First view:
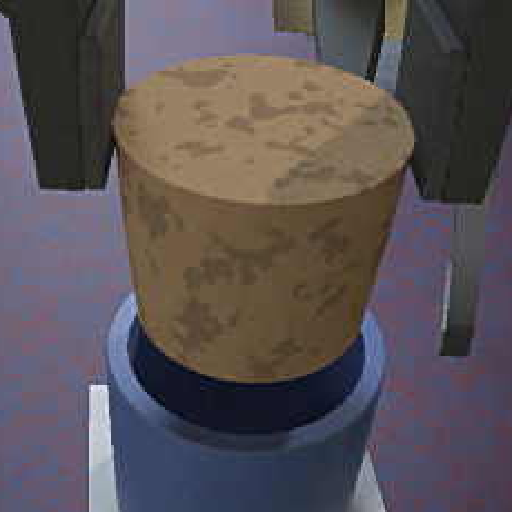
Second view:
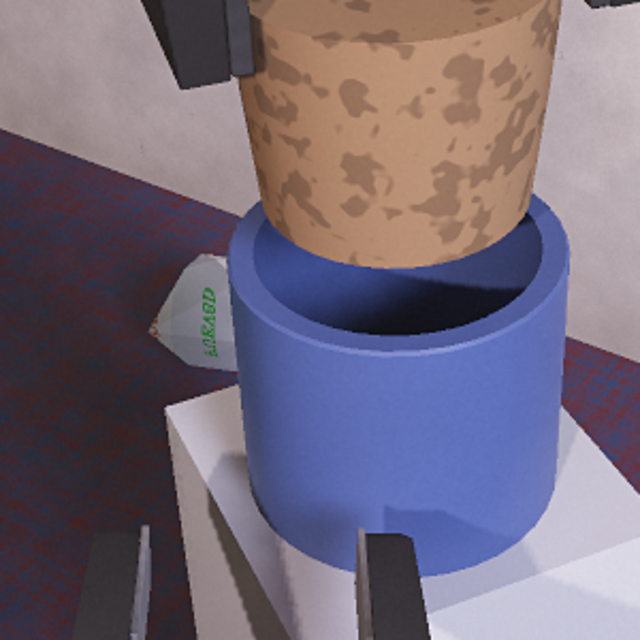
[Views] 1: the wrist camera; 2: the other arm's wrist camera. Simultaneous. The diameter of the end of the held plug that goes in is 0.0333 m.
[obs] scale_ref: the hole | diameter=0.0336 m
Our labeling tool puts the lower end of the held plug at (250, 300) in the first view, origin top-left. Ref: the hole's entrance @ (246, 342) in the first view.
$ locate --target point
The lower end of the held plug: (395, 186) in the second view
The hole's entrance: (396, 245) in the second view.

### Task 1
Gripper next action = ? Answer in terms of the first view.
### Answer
It's lined up and straight, so push it straight in.
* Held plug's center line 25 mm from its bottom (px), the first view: (262, 141)
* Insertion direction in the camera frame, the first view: [-0.02, 0.89, 0.45]
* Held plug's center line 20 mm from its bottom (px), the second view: (393, 28)
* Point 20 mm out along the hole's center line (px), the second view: (393, 95)
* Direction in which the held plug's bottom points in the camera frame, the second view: [0.07, 0.78, 0.62]
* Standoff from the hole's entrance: 8.2 mm
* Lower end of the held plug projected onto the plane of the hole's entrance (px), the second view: (396, 245)
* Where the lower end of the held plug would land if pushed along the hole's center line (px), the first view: (246, 342)
